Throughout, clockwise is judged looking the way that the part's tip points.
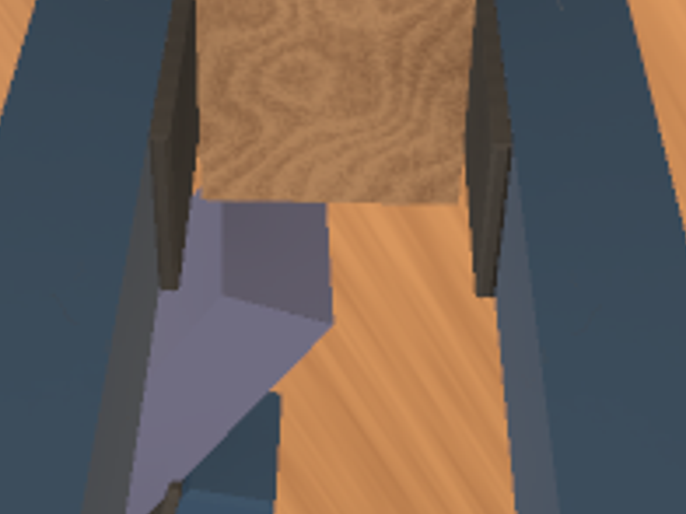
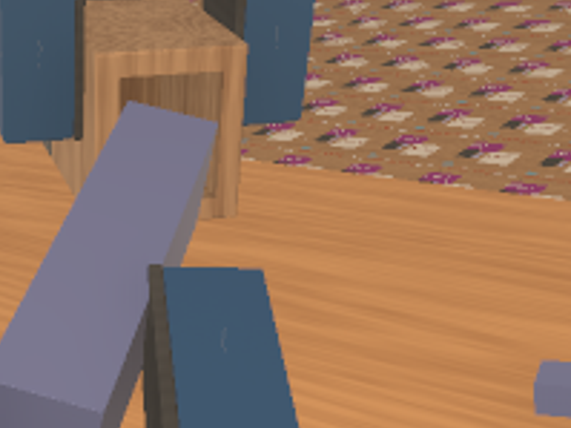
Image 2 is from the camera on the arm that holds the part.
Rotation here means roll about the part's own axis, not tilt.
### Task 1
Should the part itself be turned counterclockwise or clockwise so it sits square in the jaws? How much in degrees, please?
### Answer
counterclockwise, 6°
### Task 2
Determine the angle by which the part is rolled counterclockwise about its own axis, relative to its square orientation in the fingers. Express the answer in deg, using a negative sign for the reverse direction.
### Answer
-6
